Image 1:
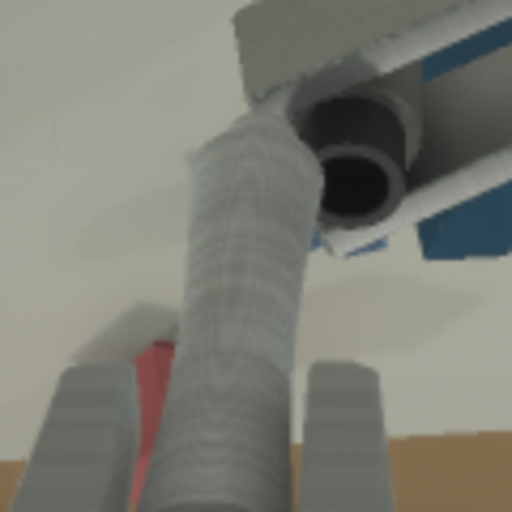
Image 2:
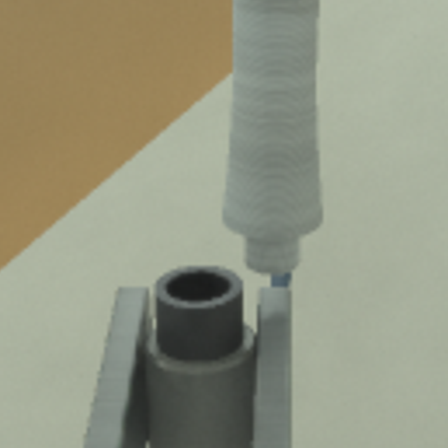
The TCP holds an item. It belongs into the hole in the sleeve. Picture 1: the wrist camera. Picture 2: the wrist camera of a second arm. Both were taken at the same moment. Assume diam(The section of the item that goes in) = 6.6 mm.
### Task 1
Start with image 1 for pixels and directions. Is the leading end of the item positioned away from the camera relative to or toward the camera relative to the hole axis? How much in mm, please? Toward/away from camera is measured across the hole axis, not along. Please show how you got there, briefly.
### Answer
Image 1: tip at (262, 138), hole at (349, 187)
Image 2: tip at (271, 262), hole at (198, 285)
Let g be the gap along the axis, d the offset away from image 1's camera, and s the offset to the right in image 1
s ≈ -8.3 mm
In image 1 it looks -3.8 mm out along the axis: 0.65 g + 0.76 d + 0.03 s = -3.8
In image 2 it looks 8.7 mm across the axis (right is positive): -0.84 d - 0.54 s = 8.7
Solving: g = 0.4 mm, d = -5.0 mm
So: toward, 5.0 mm
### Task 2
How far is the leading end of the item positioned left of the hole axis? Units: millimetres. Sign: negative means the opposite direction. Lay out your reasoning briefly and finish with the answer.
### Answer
Tip at (262, 138), hole at (349, 187)
Gap along the axis ≈ 0.2 mm
Pushed straight in, it lands at (262, 137)
Its miss has a component of 91.6 px left
Scale that way ≈ 11.01 px/mm
Offset = 91.6 / 11.01 = 8.3 mm
So: 8.3
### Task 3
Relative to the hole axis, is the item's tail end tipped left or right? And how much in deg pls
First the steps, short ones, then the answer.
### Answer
Tip at (262, 138)
30 mm back along its center line: (230, 387)
If it were straight, that would be at (230, 396)
The difference has a component of 0.3 px left
At about 13.22 px/mm, that's 0.3 / 13.22 = 0.0 mm
Its tail end leans asin(0.0 / 30) = 0° that way
So: 0°
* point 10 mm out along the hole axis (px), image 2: (195, 203)
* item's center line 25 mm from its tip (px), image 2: (275, 57)
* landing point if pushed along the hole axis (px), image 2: (271, 264)
